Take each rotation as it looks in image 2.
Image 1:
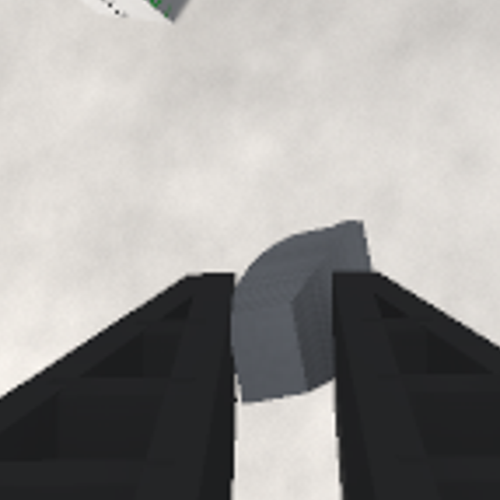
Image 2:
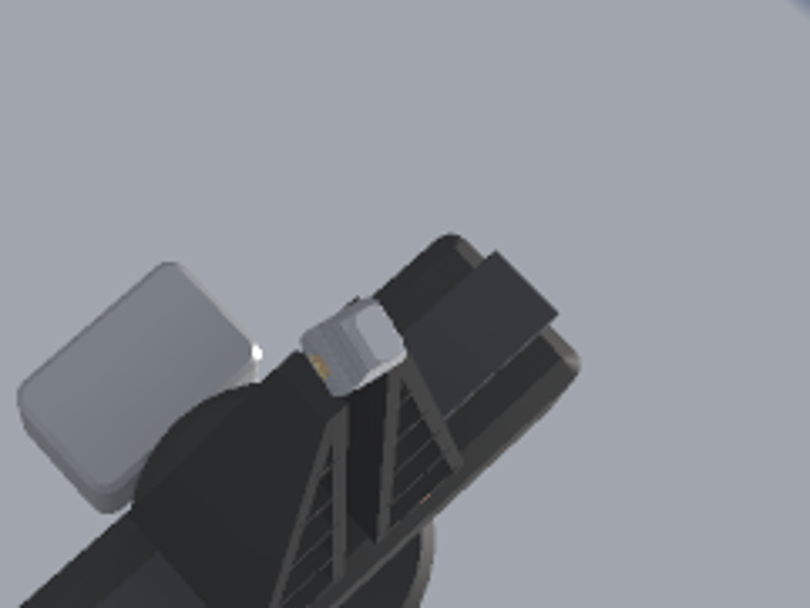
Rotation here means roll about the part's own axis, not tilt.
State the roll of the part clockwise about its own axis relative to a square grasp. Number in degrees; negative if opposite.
10.5

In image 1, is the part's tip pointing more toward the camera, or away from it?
away
